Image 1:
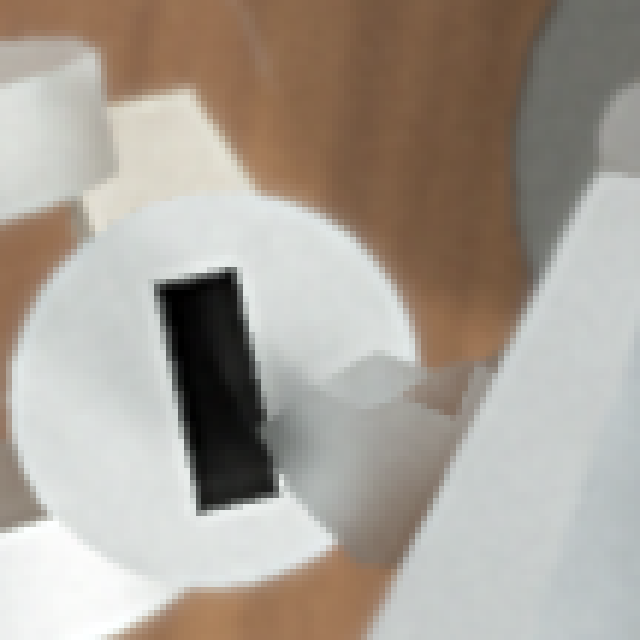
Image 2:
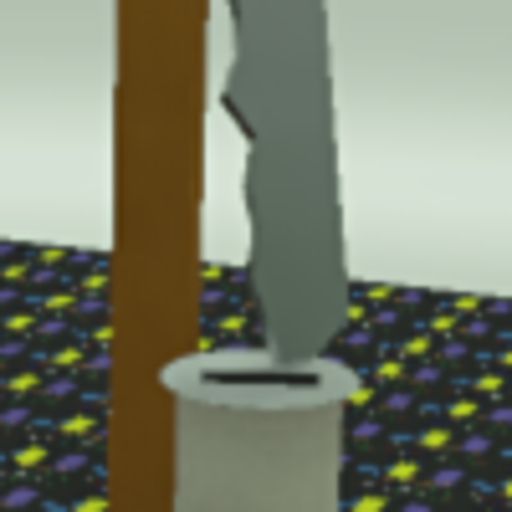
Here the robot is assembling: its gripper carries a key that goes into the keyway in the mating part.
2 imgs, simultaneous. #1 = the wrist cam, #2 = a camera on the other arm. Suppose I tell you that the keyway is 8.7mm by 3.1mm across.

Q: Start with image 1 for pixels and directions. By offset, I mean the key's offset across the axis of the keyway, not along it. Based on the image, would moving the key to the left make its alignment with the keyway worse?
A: No
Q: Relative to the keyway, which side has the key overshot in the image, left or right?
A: Right
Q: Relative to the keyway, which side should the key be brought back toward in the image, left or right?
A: Left
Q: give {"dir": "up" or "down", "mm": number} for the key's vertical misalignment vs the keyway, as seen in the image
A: {"dir": "down", "mm": 1.9}
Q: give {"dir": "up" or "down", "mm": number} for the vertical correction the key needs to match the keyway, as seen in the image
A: {"dir": "up", "mm": 1.9}
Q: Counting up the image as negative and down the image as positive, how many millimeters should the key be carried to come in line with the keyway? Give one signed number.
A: -1.9 mm
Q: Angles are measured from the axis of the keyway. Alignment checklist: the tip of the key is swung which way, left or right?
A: left
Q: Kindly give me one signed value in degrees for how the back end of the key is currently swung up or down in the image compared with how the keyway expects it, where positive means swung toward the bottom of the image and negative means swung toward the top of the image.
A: -10°
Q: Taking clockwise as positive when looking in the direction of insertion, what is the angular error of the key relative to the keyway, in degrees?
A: -13°
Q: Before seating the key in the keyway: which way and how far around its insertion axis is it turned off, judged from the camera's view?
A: counterclockwise 13°
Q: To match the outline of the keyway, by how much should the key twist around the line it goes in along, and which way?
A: Clockwise, 13°.
